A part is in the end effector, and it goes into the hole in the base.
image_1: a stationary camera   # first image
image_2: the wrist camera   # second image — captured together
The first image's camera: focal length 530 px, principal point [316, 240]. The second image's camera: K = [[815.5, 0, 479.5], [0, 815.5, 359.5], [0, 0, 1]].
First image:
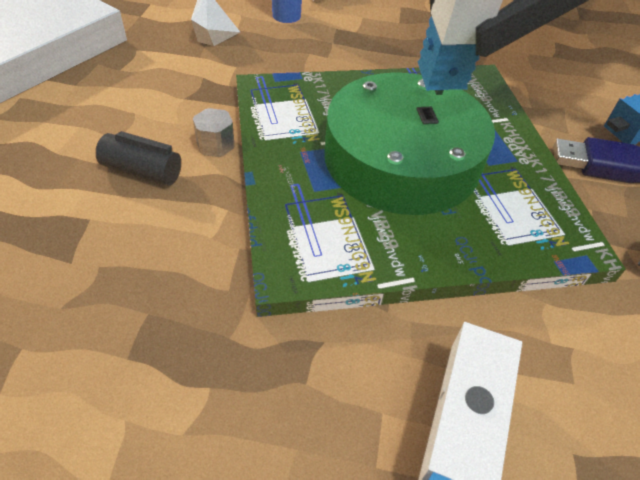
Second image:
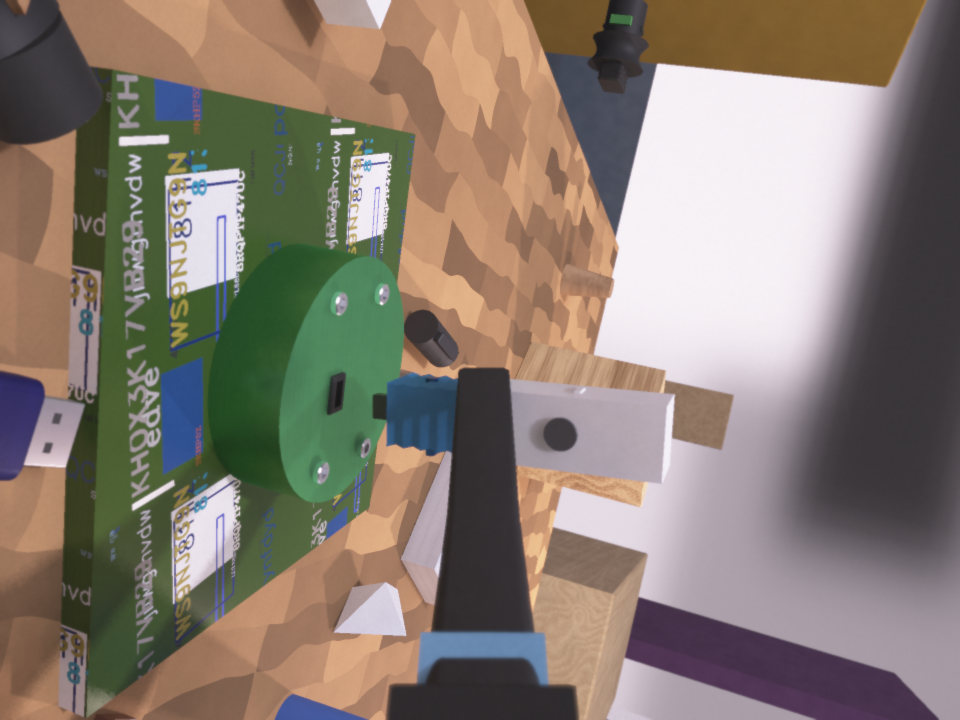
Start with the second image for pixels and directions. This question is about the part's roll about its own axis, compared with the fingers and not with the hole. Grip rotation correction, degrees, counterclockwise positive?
+26°
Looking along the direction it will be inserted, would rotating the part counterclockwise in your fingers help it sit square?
Yes
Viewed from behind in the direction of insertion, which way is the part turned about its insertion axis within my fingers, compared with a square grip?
Clockwise
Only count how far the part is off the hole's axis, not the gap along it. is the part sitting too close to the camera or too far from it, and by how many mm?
too close to the camera, 1.2 mm
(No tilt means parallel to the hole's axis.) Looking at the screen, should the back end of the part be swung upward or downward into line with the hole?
downward
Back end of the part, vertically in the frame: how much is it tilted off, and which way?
7°, up
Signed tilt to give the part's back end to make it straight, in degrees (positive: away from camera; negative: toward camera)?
+2°
